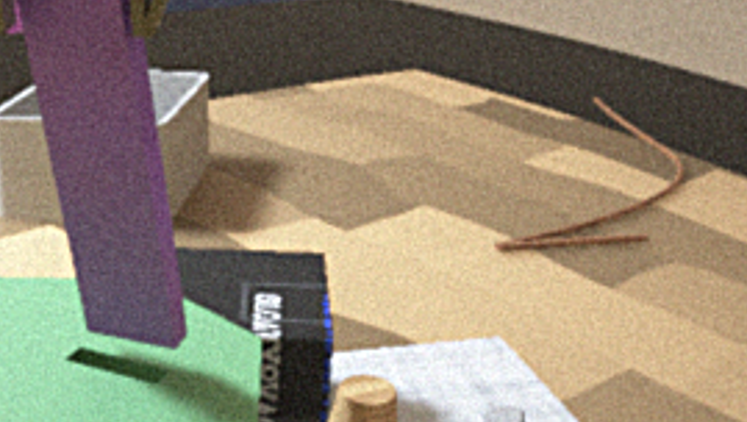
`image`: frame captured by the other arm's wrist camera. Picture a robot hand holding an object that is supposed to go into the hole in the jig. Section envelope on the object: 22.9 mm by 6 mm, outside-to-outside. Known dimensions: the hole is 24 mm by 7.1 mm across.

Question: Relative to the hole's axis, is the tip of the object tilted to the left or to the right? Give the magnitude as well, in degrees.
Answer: 7 deg right
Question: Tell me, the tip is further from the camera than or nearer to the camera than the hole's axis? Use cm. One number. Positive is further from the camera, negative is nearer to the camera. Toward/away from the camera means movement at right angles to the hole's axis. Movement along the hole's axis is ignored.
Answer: 0.26
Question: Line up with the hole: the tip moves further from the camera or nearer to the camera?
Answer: Nearer
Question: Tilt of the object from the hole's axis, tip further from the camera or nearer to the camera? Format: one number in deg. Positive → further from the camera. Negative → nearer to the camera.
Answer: 7
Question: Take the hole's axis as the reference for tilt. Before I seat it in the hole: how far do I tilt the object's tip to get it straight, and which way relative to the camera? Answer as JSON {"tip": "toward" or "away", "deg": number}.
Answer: {"tip": "toward", "deg": 7}
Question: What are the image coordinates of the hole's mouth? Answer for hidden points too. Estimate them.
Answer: (116, 365)
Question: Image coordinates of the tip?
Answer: (137, 333)
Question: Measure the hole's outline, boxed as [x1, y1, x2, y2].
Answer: [63, 346, 170, 384]
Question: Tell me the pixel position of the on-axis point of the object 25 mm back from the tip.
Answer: (119, 237)
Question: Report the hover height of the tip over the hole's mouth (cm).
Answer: 0.63
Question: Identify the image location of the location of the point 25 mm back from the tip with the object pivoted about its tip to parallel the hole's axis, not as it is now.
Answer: (133, 230)
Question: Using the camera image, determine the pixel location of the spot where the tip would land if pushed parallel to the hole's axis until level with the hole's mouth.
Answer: (137, 358)
